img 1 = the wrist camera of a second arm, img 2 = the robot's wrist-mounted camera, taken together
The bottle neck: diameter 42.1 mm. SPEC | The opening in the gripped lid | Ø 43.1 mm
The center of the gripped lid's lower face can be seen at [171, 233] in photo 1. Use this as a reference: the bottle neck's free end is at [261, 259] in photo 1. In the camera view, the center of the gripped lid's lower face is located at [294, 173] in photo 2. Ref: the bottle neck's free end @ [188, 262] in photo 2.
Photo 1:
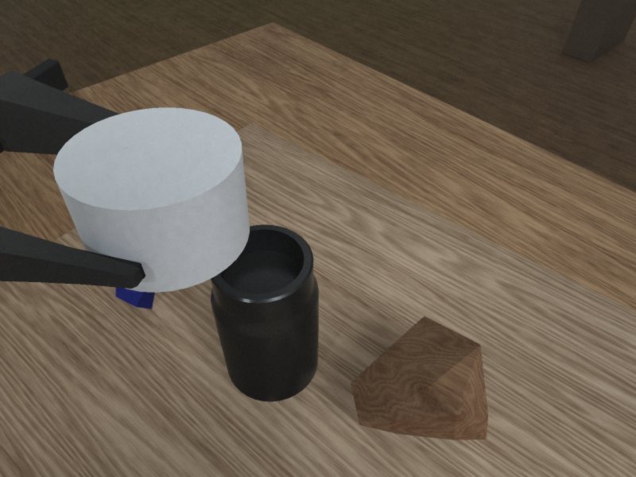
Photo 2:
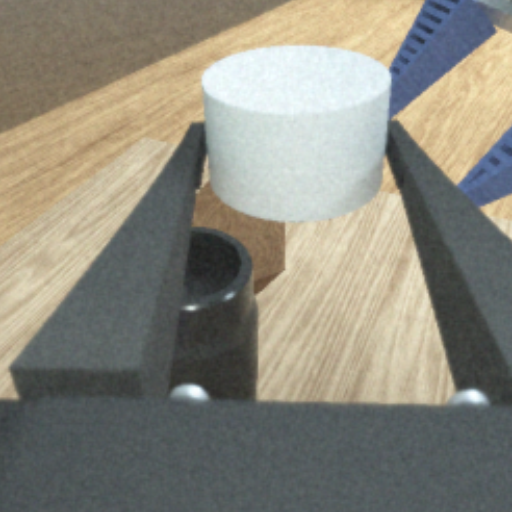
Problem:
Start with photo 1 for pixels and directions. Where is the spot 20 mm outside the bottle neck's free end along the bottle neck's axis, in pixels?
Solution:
[256, 223]

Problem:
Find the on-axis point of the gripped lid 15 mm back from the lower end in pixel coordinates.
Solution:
[161, 193]

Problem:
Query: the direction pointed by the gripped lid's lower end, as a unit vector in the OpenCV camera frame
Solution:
[-0.03, 0.73, 0.69]

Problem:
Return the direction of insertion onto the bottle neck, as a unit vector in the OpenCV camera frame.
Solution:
[0.00, 0.70, 0.72]

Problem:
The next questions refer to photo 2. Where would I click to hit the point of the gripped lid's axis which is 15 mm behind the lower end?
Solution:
[294, 124]

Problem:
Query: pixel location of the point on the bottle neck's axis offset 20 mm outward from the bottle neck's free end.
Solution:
[186, 212]

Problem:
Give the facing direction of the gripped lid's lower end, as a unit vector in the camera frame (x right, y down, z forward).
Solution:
[0.05, 0.88, 0.48]

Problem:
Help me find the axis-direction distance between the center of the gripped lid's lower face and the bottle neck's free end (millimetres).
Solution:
42.3

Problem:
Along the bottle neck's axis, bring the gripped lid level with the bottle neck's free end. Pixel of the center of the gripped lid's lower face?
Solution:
[288, 291]

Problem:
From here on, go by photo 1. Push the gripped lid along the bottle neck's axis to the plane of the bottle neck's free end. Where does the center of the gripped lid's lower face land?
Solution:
[196, 315]

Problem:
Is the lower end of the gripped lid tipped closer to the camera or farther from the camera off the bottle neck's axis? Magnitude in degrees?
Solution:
2 degrees closer

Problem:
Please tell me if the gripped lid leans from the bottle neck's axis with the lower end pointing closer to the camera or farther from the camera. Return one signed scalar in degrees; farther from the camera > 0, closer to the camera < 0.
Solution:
-2

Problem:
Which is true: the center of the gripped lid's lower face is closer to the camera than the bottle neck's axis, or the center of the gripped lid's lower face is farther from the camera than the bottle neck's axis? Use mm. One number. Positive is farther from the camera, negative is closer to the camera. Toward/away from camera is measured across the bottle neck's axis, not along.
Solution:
-20.5

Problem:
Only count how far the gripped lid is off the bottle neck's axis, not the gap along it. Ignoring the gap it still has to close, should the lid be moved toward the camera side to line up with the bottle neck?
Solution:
No

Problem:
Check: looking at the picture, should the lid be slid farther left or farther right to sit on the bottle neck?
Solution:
Farther right

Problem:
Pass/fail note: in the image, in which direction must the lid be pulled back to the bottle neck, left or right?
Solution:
Right
